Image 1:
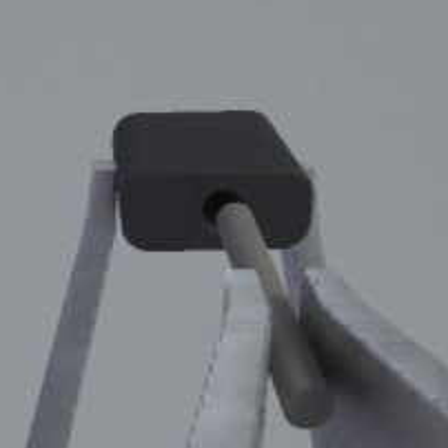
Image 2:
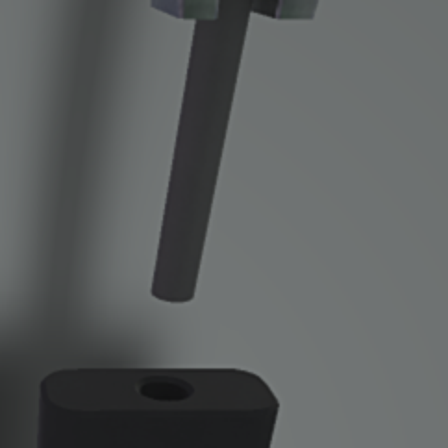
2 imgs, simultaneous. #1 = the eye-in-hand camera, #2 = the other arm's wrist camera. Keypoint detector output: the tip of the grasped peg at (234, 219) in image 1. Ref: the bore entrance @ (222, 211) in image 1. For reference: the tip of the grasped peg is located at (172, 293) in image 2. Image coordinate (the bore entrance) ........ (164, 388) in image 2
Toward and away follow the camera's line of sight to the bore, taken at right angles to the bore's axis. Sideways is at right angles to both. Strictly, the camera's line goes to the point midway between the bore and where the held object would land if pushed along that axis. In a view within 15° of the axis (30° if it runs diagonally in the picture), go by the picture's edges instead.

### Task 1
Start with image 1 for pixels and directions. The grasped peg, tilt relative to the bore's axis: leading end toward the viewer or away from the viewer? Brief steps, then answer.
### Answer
Leading end at (234, 219)
50 mm back along its center line: (281, 339)
If it were straight, that would be at (276, 319)
The difference has a component of 20.7 px away from the viewer
At about 5.19 px/mm, that's 20.7 / 5.19 = 4.0 mm
Its back end leans asin(4.0 / 50) = 5° that way, so its leading end points toward the viewer
So: Toward
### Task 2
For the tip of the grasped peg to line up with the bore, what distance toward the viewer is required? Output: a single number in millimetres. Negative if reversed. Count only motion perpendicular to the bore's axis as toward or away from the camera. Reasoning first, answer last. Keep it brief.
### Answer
Image 1: leading end at (234, 219), bore at (222, 211)
Image 2: leading end at (172, 293), bore at (164, 388)
Let g be the gap along the axis, d the offset away from image 1's camera, and s the offset to the right in image 1
s ≈ 1.6 mm
In image 1 it looks 2.7 mm out along the axis: 0.36 g + 0.93 d - 0.01 s = 2.7
In image 2 it looks 16.9 mm out along the axis: 0.91 g - 0.33 d + 0.26 s = 16.9
Solving: g = 16.8 mm, d = -3.6 mm
So: -3.6
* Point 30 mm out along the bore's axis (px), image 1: (242, 259)
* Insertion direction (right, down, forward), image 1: [0.01, -0.43, 0.90]
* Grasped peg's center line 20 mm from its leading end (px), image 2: (193, 179)
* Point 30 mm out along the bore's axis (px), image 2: (187, 225)
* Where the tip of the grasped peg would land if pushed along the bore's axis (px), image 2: (160, 379)
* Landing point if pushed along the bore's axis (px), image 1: (223, 194)
